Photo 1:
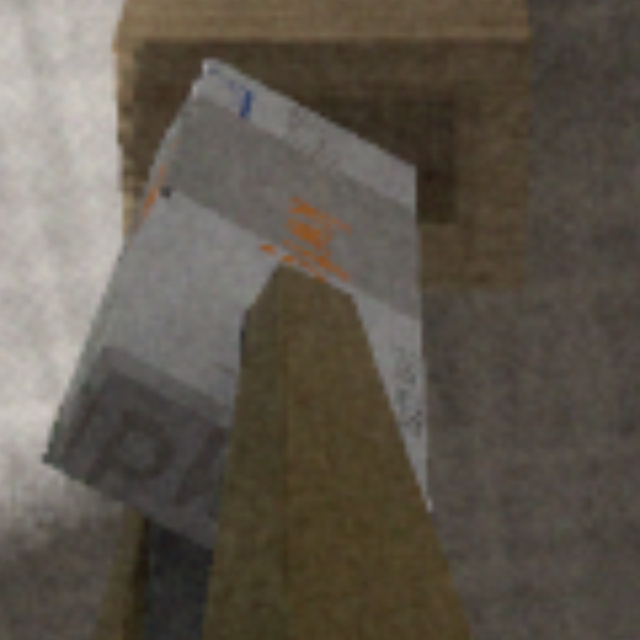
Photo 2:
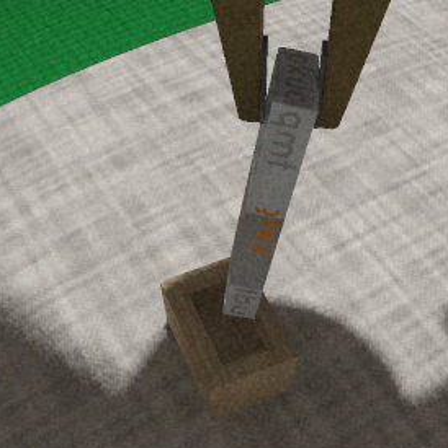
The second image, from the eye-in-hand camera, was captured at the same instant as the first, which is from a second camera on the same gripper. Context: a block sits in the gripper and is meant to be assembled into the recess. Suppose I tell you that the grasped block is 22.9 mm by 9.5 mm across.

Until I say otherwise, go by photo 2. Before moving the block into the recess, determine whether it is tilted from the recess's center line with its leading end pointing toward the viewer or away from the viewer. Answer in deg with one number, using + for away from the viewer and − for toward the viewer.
-4
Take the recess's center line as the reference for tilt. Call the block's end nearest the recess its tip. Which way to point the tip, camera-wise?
Away from the camera.
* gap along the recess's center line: 8.7 mm
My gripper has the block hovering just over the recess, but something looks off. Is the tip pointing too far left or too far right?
Too far left.
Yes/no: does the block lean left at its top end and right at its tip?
no
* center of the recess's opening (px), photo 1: x=323, y=169
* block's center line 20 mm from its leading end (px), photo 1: x=279, y=211
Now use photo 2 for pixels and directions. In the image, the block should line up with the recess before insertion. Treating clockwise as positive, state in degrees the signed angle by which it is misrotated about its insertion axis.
+30°
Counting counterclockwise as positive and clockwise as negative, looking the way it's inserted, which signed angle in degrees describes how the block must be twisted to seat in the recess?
30°
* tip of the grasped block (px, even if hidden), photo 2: x=241, y=288
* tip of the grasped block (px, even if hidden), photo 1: x=290, y=150
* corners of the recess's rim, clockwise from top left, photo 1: x=185, y=105, x=460, y=105, x=457, y=232, x=191, y=232
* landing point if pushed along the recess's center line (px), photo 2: x=241, y=302
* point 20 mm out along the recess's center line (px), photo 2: x=225, y=282
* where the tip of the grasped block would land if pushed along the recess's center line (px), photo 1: x=293, y=113
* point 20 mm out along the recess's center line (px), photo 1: x=319, y=262
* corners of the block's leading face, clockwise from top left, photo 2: x=232, y=260, x=256, y=264, x=250, y=317, x=225, y=313
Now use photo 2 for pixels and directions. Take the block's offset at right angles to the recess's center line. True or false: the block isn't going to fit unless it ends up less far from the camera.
True
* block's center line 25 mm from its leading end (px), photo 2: x=255, y=233
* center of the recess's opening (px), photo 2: x=226, y=317
